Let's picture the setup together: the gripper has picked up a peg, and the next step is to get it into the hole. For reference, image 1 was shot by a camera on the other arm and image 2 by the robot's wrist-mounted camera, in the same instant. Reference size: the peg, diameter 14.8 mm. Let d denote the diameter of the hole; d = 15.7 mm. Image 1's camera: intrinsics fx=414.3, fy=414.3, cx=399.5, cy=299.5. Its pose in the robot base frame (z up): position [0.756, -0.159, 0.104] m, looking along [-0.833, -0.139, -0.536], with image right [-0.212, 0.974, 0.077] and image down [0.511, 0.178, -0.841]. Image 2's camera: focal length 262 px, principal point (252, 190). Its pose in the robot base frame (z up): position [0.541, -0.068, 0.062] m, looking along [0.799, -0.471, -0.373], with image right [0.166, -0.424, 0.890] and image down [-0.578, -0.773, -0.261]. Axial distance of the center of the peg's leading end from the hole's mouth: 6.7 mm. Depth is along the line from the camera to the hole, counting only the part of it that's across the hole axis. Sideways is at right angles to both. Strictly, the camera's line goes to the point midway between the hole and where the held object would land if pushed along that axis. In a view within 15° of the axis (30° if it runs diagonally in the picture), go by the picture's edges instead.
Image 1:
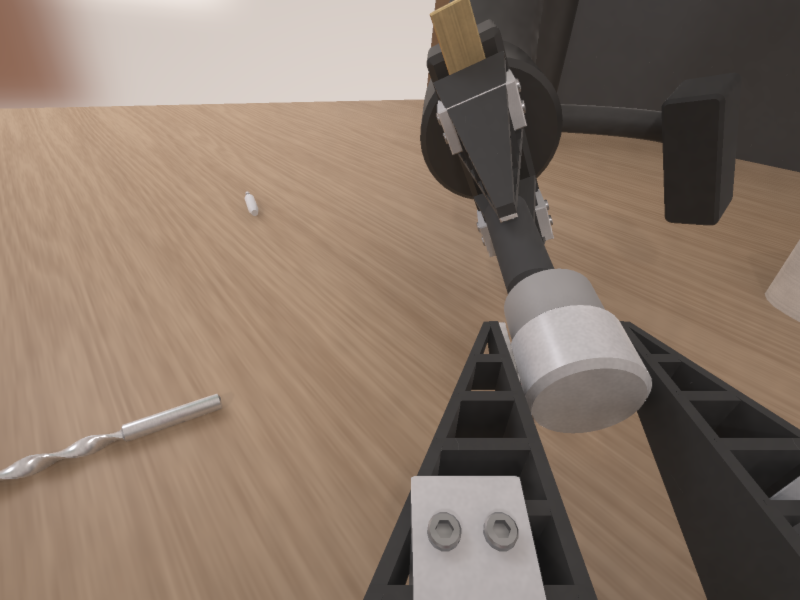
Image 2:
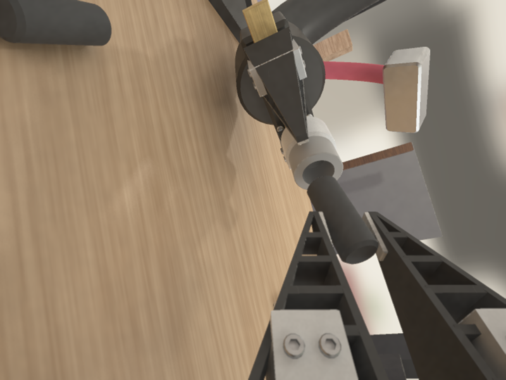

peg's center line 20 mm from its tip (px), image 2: (339, 217)
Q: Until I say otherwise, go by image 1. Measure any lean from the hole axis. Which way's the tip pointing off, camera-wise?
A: Away from the camera.
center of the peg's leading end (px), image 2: (320, 185)
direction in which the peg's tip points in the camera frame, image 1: [0.05, 0.75, -0.66]
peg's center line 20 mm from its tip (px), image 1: (517, 244)
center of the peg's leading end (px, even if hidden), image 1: (533, 289)
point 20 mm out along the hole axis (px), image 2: (330, 203)
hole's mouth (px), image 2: (318, 173)
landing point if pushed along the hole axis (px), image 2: (317, 176)
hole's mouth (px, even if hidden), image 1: (547, 302)
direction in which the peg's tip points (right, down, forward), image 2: [-0.21, -0.68, 0.71]
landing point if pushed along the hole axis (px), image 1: (539, 305)
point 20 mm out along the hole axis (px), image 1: (530, 259)
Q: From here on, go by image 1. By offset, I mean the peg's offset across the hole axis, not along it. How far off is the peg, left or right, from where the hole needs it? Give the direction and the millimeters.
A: 2.2 mm left
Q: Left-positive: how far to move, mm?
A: -2.2 mm
